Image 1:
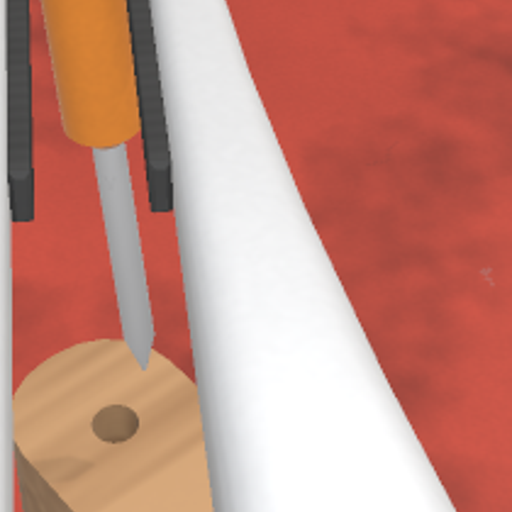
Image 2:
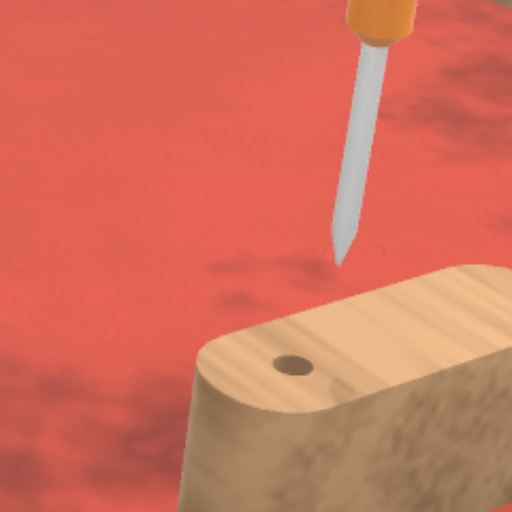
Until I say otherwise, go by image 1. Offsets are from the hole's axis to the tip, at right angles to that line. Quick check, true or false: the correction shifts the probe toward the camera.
False
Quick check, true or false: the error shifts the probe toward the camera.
True
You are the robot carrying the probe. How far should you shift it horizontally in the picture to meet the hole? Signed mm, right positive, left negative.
-3 mm
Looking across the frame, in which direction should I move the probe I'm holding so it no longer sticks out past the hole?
To the left.
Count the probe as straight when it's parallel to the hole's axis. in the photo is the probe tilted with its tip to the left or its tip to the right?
right
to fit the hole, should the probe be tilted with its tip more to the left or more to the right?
left
